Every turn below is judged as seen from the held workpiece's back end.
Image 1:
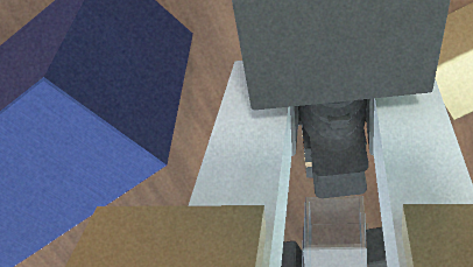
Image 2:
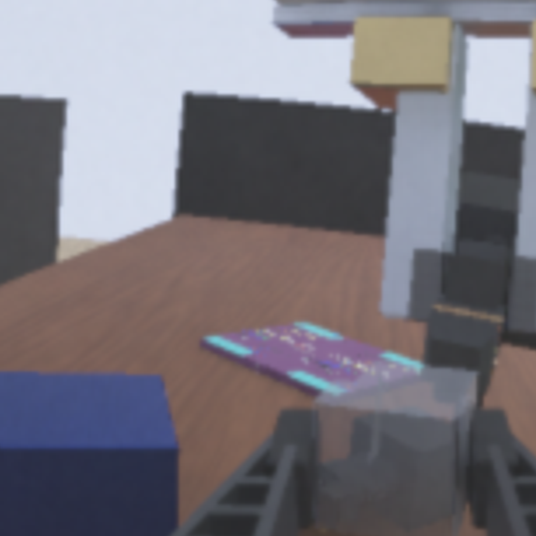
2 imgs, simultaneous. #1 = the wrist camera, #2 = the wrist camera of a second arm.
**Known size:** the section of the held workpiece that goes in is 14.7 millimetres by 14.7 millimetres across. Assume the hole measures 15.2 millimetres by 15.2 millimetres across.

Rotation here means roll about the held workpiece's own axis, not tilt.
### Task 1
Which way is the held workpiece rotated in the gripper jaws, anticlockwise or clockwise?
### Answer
Anticlockwise
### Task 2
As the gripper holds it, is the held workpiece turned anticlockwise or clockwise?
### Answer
Anticlockwise
